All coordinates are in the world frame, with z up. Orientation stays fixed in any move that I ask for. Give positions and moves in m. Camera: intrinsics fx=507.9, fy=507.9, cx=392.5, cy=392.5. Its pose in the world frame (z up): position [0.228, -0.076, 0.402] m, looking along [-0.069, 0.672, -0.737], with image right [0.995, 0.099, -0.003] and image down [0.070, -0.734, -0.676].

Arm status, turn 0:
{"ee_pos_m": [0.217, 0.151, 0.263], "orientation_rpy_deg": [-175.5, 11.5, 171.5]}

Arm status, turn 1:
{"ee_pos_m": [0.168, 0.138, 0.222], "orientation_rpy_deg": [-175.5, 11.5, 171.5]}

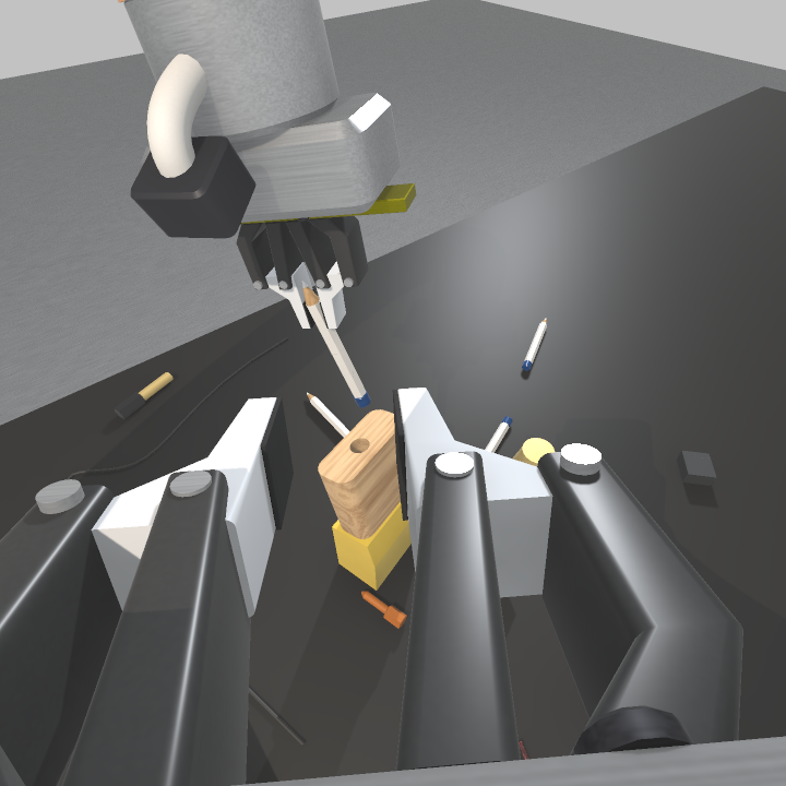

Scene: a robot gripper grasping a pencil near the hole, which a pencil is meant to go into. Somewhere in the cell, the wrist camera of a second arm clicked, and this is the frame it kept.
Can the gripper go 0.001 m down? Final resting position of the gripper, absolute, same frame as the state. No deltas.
[0.168, 0.138, 0.221]

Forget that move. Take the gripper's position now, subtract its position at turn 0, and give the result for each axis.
[-0.049, -0.013, -0.041]

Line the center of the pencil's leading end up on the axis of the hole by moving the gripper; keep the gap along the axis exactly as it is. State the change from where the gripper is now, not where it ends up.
[-0.009, -0.007, -0.001]
